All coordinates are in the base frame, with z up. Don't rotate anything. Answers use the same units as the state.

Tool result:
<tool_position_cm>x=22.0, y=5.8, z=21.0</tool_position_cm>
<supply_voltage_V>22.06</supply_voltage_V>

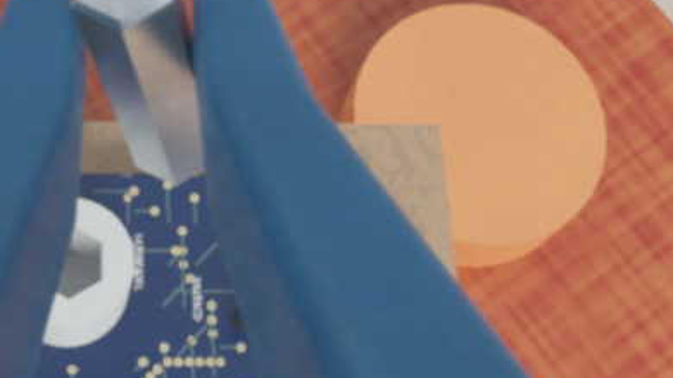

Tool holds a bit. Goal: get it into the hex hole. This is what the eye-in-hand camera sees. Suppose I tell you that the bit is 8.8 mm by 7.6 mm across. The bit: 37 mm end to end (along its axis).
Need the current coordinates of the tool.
x=22.0, y=5.8, z=21.0
